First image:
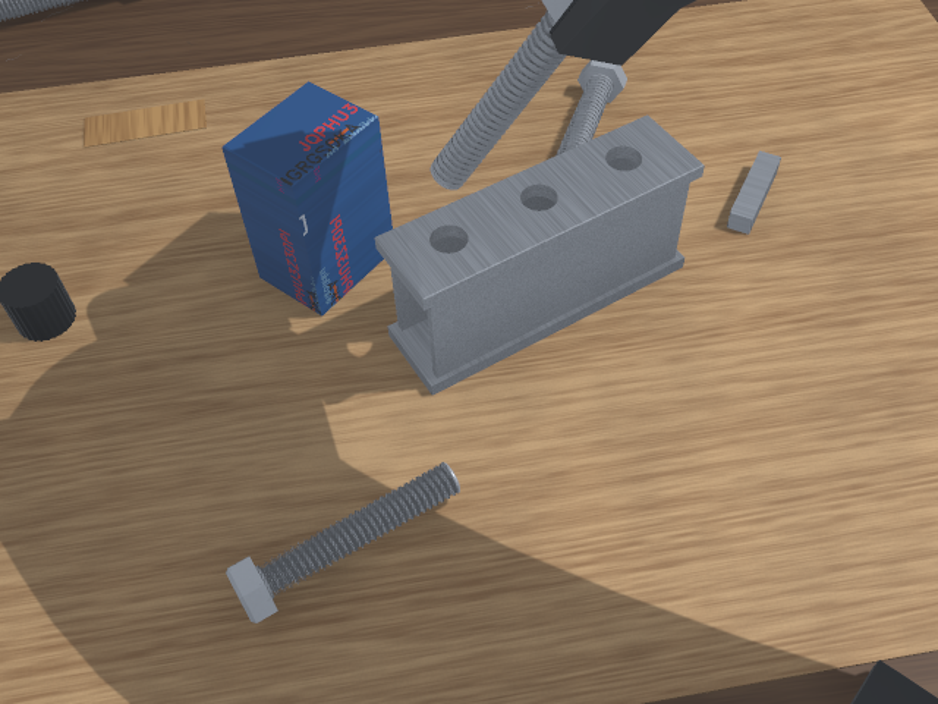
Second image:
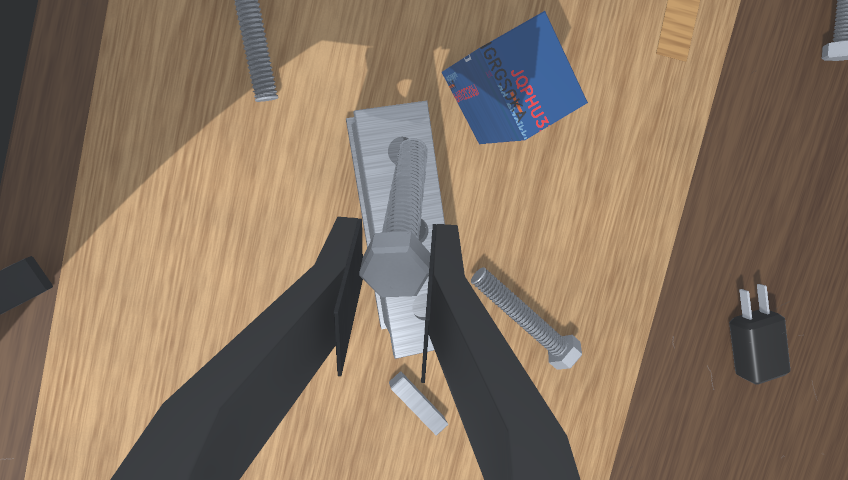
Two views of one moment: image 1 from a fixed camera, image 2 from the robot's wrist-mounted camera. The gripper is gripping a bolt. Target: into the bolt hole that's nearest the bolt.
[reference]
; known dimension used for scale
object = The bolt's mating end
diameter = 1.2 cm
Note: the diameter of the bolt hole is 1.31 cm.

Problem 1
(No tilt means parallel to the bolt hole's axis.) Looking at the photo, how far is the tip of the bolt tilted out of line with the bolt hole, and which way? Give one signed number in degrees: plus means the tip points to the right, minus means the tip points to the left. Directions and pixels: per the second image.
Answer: 14°
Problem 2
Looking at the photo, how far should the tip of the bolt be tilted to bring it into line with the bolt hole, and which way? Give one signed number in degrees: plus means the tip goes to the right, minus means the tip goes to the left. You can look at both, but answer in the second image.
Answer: -14°
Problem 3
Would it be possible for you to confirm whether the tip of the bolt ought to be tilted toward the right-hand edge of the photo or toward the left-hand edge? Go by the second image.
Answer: It ought to be tilted toward the left-hand edge.
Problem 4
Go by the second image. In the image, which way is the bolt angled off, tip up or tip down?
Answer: Tip up
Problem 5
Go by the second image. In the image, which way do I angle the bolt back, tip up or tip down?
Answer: Tip down
